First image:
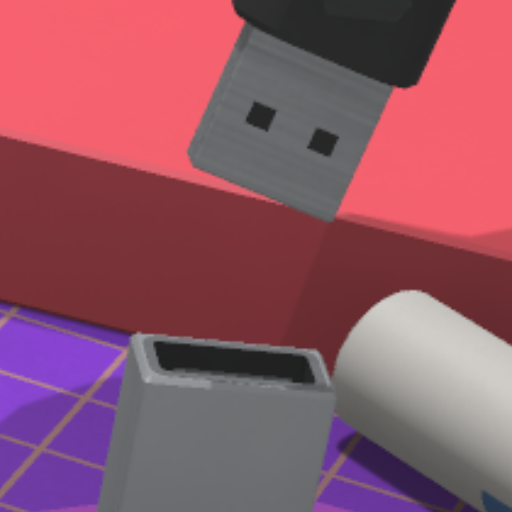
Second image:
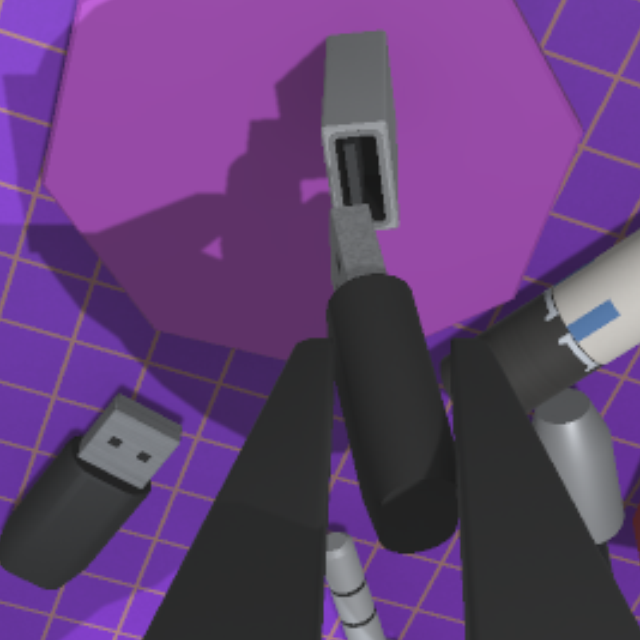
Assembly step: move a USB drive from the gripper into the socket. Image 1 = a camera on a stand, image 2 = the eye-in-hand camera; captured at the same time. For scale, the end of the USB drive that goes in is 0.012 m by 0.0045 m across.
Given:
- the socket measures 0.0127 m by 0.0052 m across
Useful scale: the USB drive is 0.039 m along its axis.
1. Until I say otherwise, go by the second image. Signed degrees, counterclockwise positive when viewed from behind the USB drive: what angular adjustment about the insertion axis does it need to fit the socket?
+5.6
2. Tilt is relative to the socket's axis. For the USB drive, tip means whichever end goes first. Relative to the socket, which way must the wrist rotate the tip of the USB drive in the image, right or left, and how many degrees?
Right, 11.7 degrees
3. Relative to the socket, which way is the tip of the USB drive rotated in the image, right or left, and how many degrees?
Left, 11.7 degrees
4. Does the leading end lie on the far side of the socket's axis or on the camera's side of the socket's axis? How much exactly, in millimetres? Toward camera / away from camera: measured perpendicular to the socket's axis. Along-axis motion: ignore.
1.1 mm to the camera's side
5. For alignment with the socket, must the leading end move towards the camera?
no
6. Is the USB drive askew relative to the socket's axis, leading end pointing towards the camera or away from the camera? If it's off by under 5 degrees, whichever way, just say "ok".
towards
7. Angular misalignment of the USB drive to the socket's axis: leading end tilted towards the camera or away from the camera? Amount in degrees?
14.3 degrees towards
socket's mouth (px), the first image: (234, 363)
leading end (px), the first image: (258, 189)
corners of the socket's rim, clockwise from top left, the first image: (151, 340), (306, 355), (317, 385), (160, 370)
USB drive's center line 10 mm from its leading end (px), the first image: (311, 72)
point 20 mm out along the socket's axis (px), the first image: (281, 134)
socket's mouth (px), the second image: (360, 180)
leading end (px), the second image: (348, 240)
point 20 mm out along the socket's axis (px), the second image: (358, 268)
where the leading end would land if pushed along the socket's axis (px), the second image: (350, 172)
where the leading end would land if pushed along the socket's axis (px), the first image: (221, 368)
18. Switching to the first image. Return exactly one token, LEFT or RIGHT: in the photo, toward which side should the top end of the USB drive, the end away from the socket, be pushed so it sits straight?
LEFT
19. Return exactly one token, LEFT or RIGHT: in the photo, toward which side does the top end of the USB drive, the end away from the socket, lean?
RIGHT
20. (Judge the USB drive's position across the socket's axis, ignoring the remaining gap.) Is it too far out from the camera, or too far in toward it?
Too far in toward the camera, 1.4 mm.
